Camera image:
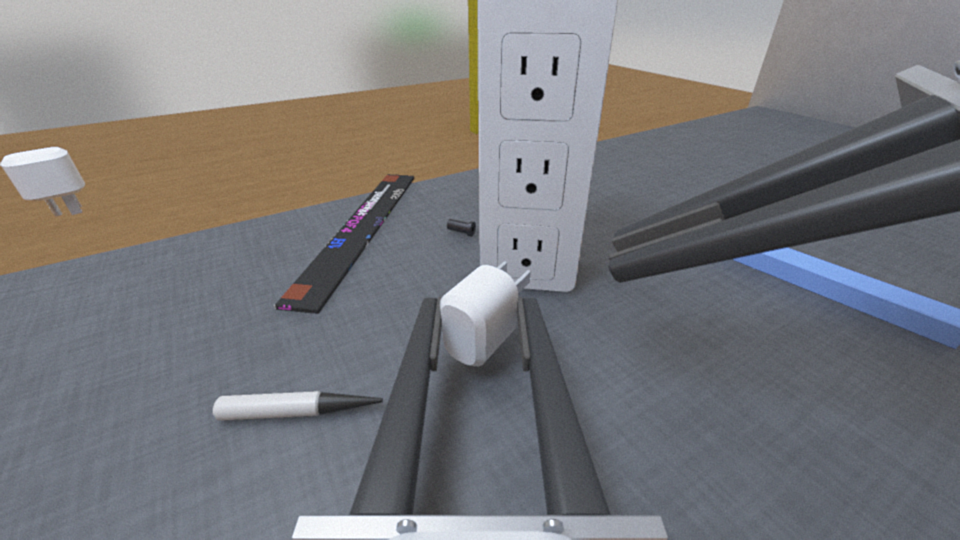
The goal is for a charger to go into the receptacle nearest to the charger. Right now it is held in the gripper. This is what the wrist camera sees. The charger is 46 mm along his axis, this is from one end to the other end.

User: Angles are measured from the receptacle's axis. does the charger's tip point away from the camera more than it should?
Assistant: no
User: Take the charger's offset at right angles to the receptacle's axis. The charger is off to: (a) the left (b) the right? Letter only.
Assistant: a
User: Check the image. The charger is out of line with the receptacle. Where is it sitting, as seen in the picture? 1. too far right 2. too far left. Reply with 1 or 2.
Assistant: 2
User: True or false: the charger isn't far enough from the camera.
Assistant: True
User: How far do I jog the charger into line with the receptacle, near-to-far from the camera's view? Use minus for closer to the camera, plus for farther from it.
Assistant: +1 mm
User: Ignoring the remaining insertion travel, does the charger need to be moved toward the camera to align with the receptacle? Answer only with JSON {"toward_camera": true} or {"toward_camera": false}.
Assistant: {"toward_camera": false}
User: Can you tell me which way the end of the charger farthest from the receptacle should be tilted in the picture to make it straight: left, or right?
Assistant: Right
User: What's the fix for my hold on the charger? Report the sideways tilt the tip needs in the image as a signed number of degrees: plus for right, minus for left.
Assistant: -27°
